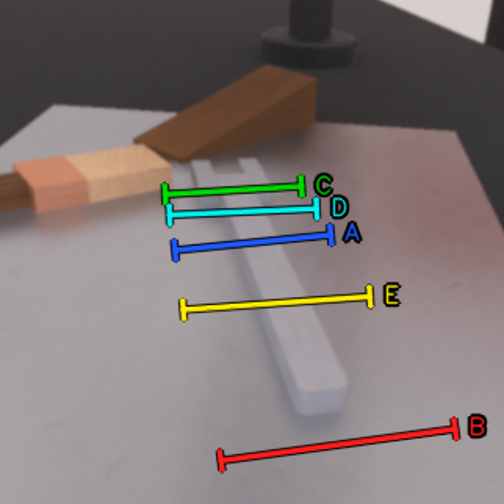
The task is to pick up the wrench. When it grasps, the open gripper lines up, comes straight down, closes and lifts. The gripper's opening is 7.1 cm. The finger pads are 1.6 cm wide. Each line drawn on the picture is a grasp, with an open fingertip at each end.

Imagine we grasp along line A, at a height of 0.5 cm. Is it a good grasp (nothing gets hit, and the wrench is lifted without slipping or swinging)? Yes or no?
Yes
